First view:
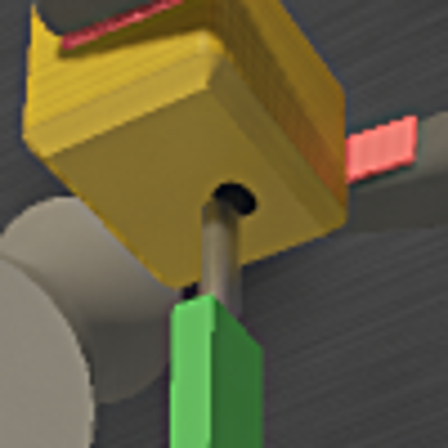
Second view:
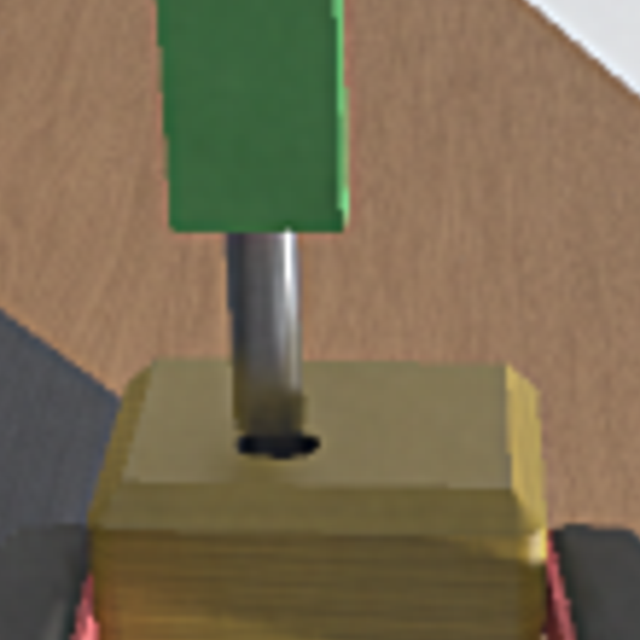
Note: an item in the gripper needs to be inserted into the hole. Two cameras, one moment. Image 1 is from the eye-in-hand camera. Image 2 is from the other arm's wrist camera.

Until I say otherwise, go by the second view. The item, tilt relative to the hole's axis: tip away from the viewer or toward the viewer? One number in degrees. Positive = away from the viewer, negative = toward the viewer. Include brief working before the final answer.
Tip at [269, 427]
20 mm back along its center line: [256, 144]
If it were straight, that would be at [264, 147]
The difference has a component of 2.6 px away from the viewer
At about 5.28 px/mm, that's 2.6 / 5.28 = 0.5 mm
Its tail end leans asin(0.5 / 20) = 1° that way, so its tip points toward the viewer
Answer: -1
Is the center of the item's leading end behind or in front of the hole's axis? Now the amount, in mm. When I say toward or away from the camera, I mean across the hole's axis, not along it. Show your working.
The second view: tip at [269, 427], hole at [277, 444]
The first view: tip at [221, 211], hole at [235, 199]
Let g be the gap along the axis, d the offset away from the second view's camera, and s the offset to the right in the second view
s ≈ -0.5 mm
In the second view it looks 1.2 mm out along the axis: 0.89 g + 0.45 d = 1.2
In the first view it looks -1.5 mm across the axis (right is positive): -0.82 d - 0.57 s = -1.5
Solving: g = 0.2 mm, d = 2.2 mm
Answer: 2.2 mm behind
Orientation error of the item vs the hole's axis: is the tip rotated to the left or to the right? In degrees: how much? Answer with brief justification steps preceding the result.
Tip at [269, 427]
20 mm back along its center line: [256, 144]
If it were straight, that would be at [264, 147]
The difference has a component of 7.7 px to the left
At about 15.64 px/mm, that's 7.7 / 15.64 = 0.5 mm
Its tail end leans asin(0.5 / 20) = 1° that way, so its tip points to the right
Answer: 1° right
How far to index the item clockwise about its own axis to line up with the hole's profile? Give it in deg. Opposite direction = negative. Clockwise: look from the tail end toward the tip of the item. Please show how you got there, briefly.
Across its tip, its midline runs from [235, 426] to [304, 427]
Matched to the hole, that would run from [234, 427] to [304, 427]
So it's rolled about 2° clockwise
Answer: -2
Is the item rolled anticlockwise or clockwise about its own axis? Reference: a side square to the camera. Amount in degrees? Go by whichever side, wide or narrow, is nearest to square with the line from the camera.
Can't tell exactly from this view: somewhere between 20° clockwise and 19° anticlockwise. I'd look again from closer, or from another side.
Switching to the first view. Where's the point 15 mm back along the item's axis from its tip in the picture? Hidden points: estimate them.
[218, 329]
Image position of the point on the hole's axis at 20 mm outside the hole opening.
[234, 356]
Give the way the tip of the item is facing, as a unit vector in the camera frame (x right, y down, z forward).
[0.04, -0.91, 0.42]
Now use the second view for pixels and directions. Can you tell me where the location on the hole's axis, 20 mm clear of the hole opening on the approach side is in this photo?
[272, 161]
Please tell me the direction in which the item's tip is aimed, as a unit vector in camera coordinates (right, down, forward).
[0.04, 0.90, 0.44]
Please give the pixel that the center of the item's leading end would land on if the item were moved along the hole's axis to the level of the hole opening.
[269, 430]
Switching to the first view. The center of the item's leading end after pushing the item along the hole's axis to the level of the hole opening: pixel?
[221, 210]
